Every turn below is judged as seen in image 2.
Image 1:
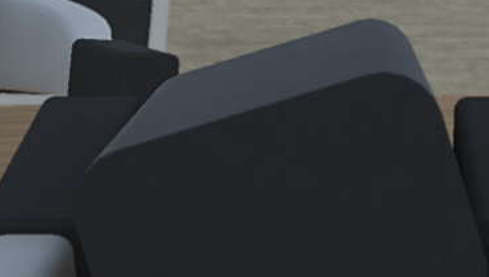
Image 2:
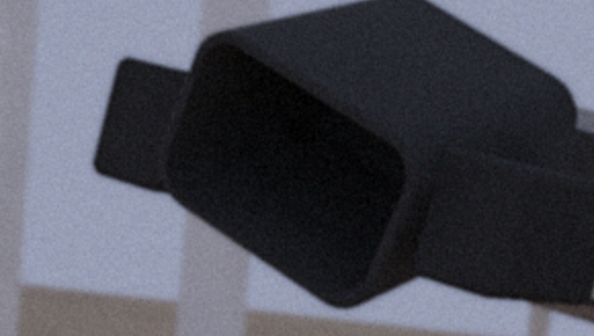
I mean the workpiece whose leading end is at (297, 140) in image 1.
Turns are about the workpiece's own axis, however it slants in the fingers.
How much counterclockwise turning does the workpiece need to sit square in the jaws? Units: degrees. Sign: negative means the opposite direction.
17
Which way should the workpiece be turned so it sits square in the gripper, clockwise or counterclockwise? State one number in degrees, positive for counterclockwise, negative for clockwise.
17
